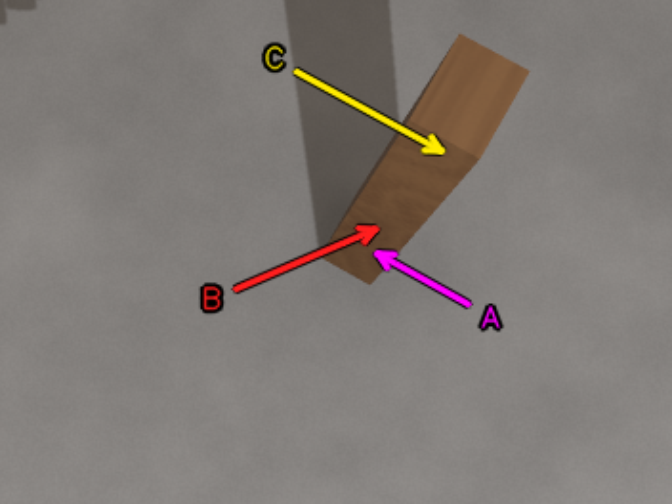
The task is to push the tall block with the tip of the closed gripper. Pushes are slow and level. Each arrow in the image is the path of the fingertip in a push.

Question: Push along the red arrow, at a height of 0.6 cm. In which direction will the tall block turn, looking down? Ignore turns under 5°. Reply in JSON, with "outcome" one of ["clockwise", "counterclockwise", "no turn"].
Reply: {"outcome": "no turn"}
